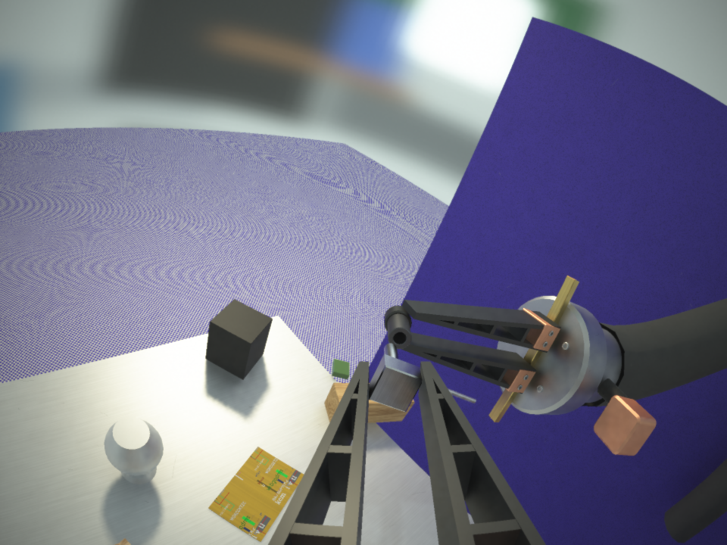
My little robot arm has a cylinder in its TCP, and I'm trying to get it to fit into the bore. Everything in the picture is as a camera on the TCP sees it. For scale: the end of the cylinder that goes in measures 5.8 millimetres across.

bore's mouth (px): (399, 338)
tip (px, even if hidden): (390, 348)
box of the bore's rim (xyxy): [393, 332, 406, 344]
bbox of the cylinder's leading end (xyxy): [385, 343, 395, 353]
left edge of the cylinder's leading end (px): (385, 349)
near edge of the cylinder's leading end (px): (389, 343)
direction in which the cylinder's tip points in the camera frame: [0.02, -0.22, 0.97]
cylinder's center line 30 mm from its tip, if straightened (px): (392, 381)
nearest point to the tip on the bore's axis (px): (400, 344)
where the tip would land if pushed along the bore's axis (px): (390, 342)
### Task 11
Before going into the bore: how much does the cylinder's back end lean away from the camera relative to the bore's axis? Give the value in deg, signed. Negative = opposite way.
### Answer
-1
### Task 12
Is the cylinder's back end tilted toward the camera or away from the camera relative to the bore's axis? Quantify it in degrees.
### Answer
toward, 1°
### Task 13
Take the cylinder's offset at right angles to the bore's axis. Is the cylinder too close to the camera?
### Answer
No.
